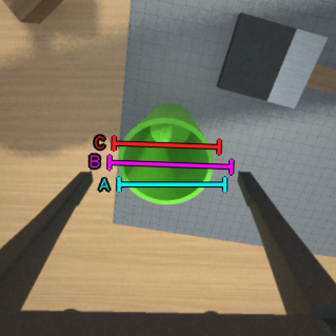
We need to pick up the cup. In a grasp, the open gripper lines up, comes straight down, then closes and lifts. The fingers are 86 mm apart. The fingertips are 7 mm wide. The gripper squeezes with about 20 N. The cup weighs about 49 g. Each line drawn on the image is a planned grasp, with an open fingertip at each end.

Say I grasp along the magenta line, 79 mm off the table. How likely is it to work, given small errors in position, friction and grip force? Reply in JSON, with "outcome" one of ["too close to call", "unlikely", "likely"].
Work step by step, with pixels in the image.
Open fingertips: [109, 162] and [231, 166]
Way in: clear.
The fingers overlap it by 4 mm from their tips.
Width at the pads: 64 mm
Once gripped, the pads press on it head-on.
Weight: about 49 g
Center of mass: [168, 141], 2 mm horizontally from the middle of where it's gripped
The pads can hold that.
Answer: {"outcome": "likely"}
